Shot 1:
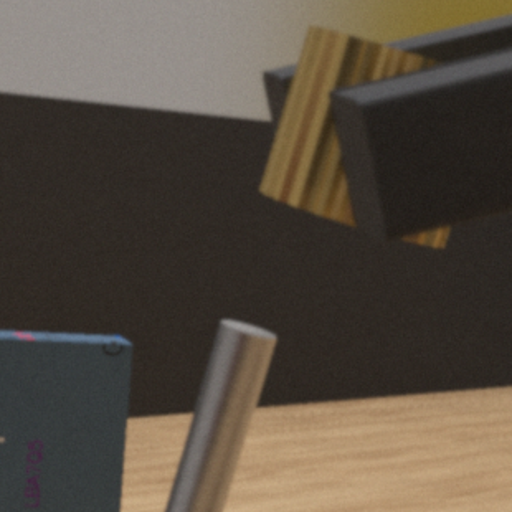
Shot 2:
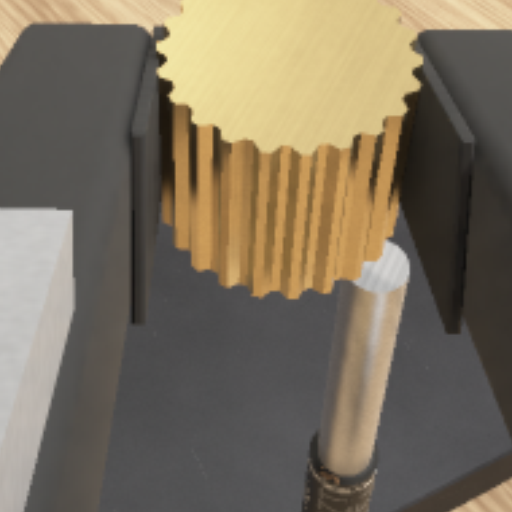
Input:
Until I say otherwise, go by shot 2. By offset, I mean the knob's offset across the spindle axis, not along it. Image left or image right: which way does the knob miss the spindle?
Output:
Image left
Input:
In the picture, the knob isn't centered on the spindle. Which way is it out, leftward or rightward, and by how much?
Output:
Leftward, 11.5 mm
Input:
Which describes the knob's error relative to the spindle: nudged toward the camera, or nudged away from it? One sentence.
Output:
It's nudged toward the camera.
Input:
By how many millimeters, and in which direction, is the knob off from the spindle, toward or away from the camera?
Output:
7.4 mm toward the camera
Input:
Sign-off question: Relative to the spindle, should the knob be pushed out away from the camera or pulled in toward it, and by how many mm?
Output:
Out away from the camera, 7.4 mm
